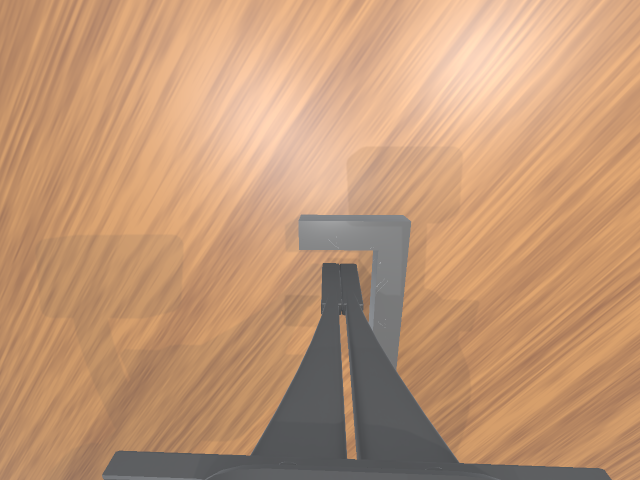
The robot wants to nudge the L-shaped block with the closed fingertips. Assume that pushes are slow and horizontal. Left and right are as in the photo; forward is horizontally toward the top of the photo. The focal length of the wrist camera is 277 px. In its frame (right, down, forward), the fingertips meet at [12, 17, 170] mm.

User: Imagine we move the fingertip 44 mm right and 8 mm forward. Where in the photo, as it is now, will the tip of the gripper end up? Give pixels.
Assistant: [413, 256]

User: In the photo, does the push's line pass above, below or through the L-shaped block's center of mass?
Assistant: Above it

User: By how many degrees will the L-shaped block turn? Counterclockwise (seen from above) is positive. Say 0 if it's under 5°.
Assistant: -22
